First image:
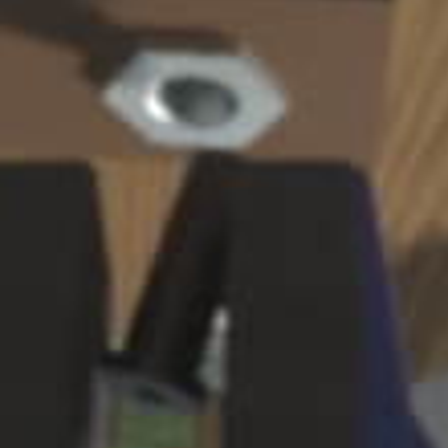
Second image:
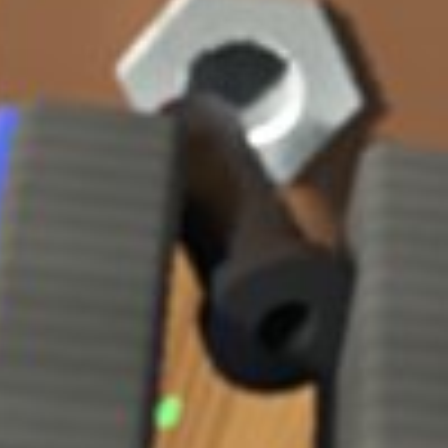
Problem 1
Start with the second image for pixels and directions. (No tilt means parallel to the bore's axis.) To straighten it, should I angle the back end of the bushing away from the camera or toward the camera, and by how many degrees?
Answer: Away from the camera, 2 degrees
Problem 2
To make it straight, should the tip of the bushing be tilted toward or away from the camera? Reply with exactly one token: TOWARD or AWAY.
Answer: TOWARD
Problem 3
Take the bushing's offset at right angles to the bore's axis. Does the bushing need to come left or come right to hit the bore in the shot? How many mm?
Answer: Right, 3.5 mm
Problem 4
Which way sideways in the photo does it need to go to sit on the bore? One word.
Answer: right
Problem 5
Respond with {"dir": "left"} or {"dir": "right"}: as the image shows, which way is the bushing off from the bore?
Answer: {"dir": "left"}
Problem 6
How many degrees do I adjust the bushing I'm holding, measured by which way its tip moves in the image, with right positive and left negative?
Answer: 14°
